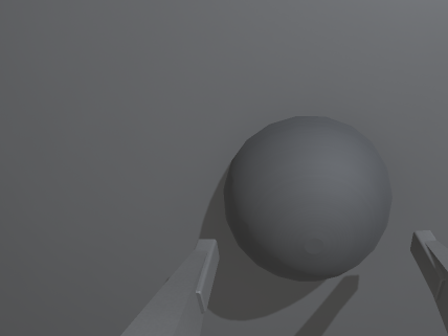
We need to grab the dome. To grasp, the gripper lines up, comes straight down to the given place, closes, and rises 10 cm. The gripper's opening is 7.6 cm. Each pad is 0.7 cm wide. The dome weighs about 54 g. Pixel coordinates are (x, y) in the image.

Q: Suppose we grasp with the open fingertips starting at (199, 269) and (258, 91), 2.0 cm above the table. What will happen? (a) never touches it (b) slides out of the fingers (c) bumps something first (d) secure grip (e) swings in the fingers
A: a
